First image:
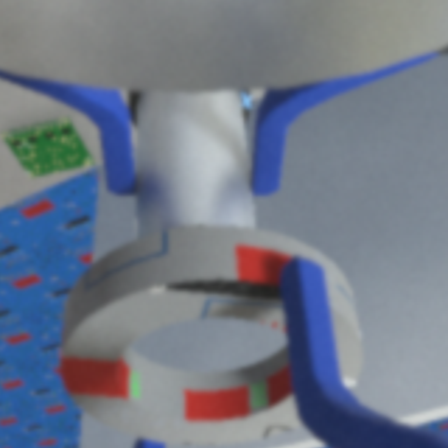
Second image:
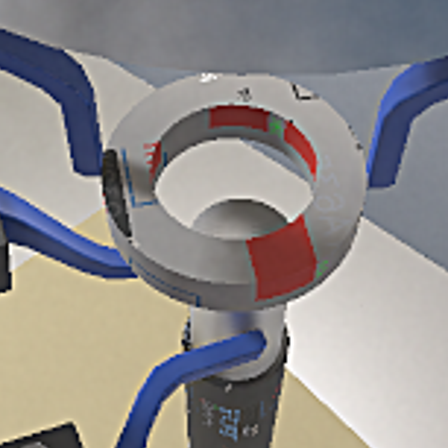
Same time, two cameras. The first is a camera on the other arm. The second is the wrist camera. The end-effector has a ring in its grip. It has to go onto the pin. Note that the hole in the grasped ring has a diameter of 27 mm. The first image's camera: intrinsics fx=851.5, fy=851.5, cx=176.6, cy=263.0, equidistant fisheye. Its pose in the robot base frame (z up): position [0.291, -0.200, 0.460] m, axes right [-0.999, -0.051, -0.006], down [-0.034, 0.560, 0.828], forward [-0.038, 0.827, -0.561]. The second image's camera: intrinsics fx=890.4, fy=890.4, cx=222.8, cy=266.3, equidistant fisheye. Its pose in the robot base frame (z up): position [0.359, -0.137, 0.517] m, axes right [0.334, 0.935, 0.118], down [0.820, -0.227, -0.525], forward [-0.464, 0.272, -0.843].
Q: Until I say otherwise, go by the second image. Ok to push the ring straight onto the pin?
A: Yes. It's lined up and straight, so push it straight on.
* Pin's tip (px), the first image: [196, 266]
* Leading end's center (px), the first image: [209, 322]
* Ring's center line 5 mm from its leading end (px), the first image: [210, 350]
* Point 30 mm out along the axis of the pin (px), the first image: [203, 436]
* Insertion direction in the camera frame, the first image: [-0.02, -0.77, 0.64]
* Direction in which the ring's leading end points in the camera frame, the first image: [-0.02, -0.77, 0.64]
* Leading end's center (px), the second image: [233, 200]
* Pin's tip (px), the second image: [241, 242]
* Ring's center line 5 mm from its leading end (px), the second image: [233, 183]
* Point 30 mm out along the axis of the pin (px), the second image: [247, 136]
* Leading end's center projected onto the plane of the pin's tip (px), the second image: [231, 238]
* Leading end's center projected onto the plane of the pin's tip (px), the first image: [206, 261]

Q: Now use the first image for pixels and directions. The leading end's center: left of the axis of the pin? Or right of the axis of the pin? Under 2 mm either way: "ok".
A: ok
